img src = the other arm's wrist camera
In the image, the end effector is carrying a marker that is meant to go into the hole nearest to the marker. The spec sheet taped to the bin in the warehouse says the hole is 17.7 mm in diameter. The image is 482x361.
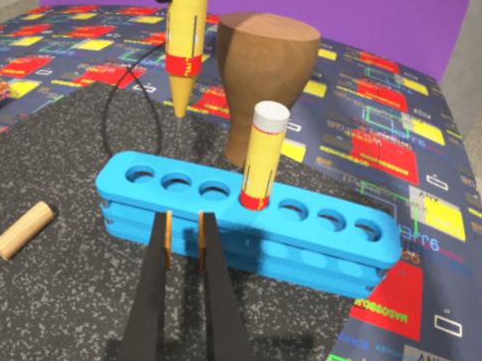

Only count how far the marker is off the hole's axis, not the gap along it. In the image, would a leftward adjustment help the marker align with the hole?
Yes
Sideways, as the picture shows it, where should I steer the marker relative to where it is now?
Further left
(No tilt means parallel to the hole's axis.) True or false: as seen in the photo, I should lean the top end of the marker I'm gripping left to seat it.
True
